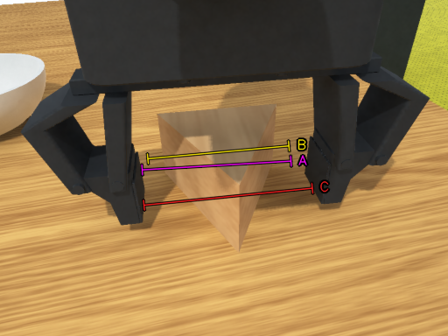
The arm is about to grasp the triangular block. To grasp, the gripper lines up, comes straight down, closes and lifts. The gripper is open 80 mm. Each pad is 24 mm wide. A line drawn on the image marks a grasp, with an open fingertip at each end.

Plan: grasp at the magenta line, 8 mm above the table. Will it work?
Yes.
